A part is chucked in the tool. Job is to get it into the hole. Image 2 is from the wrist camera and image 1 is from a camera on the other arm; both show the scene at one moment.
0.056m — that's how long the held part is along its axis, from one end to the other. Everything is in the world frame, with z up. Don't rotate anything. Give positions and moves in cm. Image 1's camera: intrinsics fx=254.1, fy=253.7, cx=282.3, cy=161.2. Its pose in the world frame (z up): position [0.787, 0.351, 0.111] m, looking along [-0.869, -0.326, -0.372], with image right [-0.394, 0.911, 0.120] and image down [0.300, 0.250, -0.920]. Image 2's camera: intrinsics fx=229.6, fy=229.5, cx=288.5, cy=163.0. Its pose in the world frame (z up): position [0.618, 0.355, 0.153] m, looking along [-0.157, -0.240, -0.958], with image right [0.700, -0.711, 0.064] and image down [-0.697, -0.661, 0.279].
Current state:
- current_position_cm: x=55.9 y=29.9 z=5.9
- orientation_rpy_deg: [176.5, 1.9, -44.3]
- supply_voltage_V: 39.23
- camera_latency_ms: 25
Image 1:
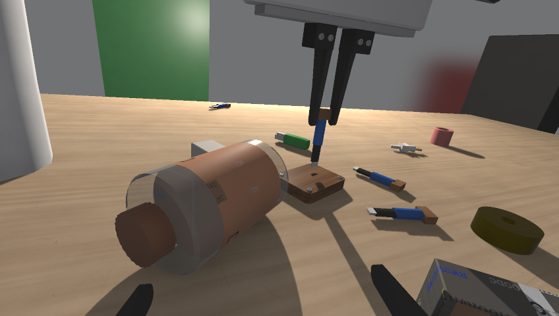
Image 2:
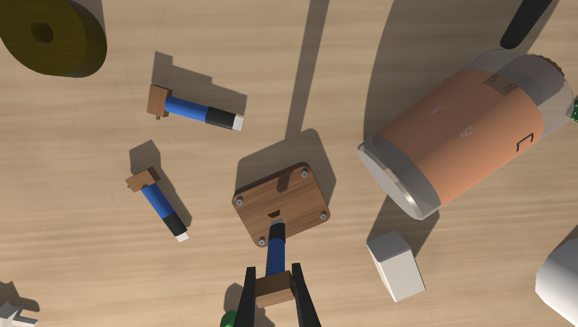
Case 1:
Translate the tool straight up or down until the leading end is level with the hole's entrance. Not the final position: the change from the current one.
x=0.0 y=0.0 z=-0.8
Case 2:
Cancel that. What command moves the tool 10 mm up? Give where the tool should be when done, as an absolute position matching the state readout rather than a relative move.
x=55.9 y=29.9 z=6.9
